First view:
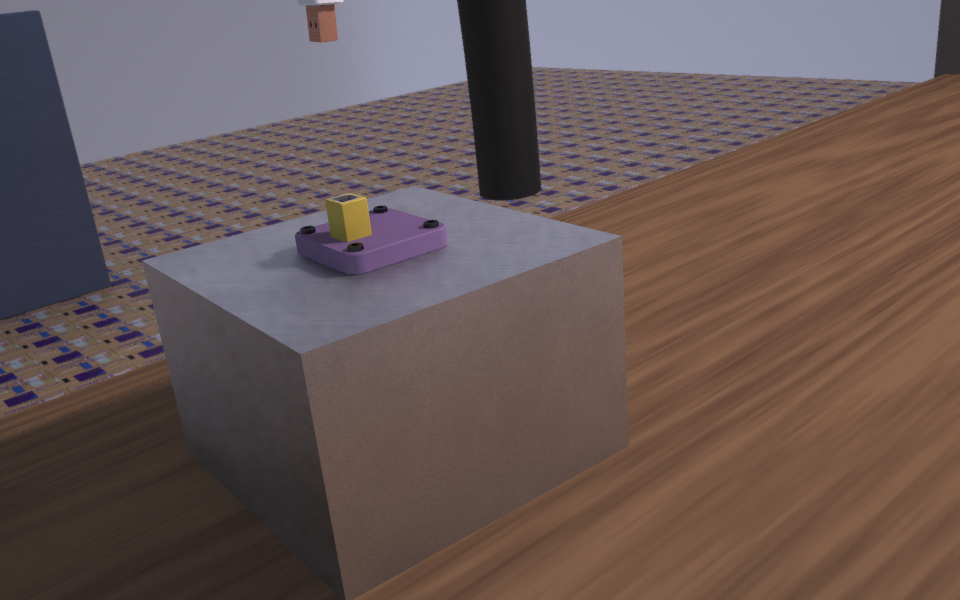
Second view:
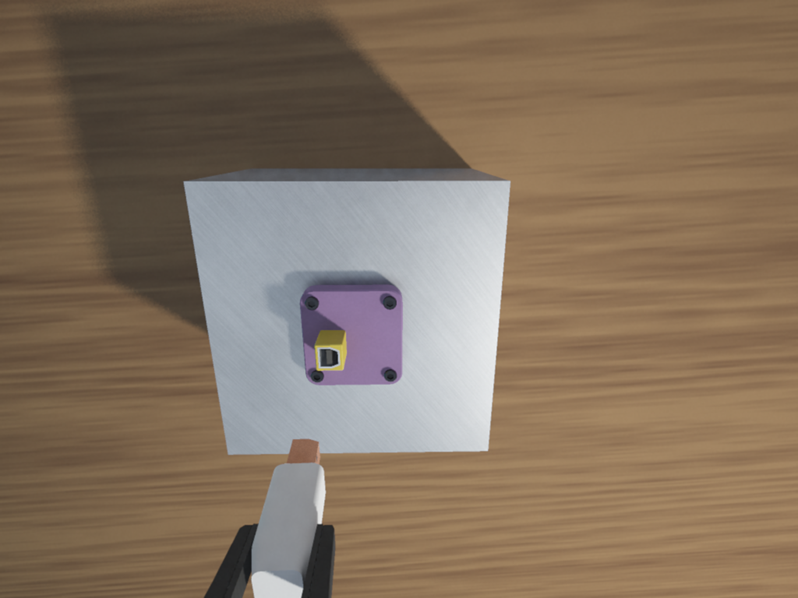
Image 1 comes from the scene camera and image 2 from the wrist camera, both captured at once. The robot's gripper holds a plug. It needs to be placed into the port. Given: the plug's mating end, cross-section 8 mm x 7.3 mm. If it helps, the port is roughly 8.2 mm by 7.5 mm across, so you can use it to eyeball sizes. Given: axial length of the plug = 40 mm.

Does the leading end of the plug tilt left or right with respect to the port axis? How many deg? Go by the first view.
3° left
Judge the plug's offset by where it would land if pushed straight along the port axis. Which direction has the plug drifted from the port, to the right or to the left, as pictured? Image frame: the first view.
It has drifted to the right.
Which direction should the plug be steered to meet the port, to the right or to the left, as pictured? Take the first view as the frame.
It should be steered to the left.
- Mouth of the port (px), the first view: (345, 198)
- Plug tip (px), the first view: (324, 40)
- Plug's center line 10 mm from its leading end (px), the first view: (321, 10)
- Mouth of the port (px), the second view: (329, 357)
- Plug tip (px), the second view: (306, 449)
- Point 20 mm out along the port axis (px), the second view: (321, 383)
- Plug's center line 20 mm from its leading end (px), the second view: (295, 505)
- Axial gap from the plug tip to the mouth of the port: 56 mm
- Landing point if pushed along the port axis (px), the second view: (331, 358)
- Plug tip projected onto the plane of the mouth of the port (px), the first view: (348, 197)
